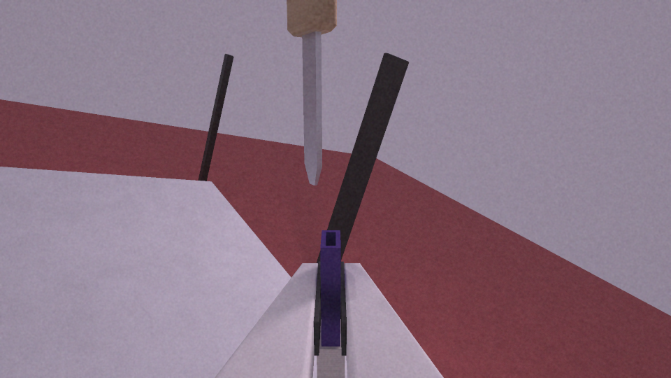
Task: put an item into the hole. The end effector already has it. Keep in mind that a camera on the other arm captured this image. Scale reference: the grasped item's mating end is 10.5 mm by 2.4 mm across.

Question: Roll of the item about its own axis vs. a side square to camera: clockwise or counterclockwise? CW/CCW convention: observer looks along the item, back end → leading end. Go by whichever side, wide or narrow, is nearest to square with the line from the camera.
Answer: Counterclockwise

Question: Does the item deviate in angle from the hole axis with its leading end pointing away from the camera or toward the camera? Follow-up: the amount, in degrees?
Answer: Toward, 3°

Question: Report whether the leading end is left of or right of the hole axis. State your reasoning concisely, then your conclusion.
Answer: Leading end at (313, 184), hole at (330, 238)
Gap along the axis ≈ 9.4 mm
Pushed straight in, it lands at (313, 206)
Its miss has a component of 16.6 px left
Scale that way ≈ 2.74 px/mm
Offset = 16.6 / 2.74 = 6.1 mm
So: Left

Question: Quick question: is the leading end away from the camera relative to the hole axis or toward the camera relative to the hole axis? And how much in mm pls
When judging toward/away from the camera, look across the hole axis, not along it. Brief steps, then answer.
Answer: Leading end at (313, 184), hole at (330, 238)
Gap along the axis ≈ 9.4 mm
Pushed straight in, it lands at (313, 206)
Its miss has a component of 31.7 px away from the camera
Scale that way ≈ 0.95 px/mm
Offset = 31.7 / 0.95 = 33.4 mm
So: Away, 33.4 mm

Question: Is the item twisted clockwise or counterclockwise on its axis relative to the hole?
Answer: Counterclockwise
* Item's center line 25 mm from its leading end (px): (312, 121)
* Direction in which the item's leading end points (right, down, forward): [0.00, 0.98, 0.21]
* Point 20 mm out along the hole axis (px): (330, 178)
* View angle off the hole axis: 67°
